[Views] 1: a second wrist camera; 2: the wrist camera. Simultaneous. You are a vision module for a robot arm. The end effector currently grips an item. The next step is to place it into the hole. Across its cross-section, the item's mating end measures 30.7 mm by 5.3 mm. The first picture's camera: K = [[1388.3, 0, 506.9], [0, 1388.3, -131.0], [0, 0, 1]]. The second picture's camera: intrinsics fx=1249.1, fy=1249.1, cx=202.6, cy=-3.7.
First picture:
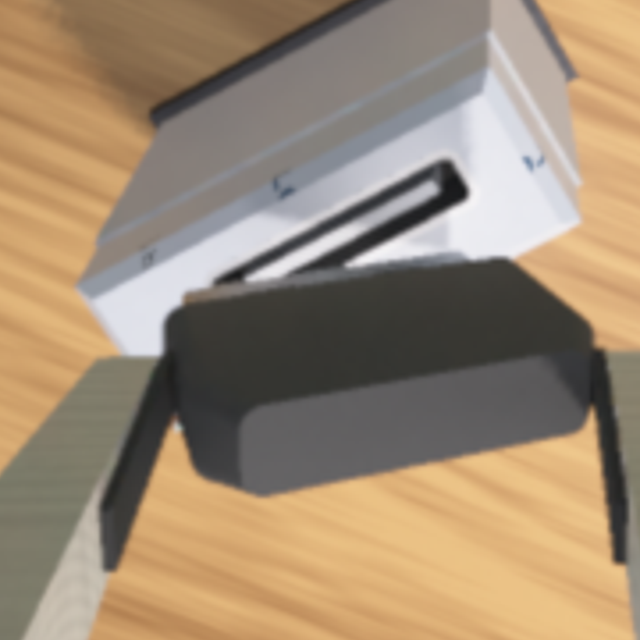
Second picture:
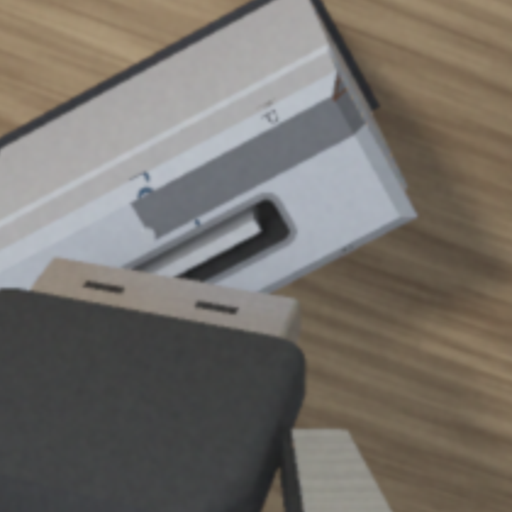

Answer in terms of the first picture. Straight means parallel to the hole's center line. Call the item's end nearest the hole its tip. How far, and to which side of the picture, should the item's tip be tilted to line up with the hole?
16.6° to the right
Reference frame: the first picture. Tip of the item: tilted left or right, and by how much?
Left by 16.6°
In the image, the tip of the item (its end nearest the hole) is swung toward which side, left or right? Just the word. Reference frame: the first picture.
left
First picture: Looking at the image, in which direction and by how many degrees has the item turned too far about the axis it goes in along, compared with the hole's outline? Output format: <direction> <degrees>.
clockwise 28.9
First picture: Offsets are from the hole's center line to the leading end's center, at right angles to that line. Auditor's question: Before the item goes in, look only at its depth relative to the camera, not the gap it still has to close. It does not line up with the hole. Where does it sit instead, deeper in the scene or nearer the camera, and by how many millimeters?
Deeper in the scene, 1.6 mm
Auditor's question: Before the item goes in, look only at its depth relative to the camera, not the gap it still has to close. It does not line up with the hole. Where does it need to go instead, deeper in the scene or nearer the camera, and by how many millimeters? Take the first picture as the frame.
Nearer the camera, 1.6 mm
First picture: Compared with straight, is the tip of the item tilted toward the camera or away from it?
The tip is tilted 15.2° away from the camera.
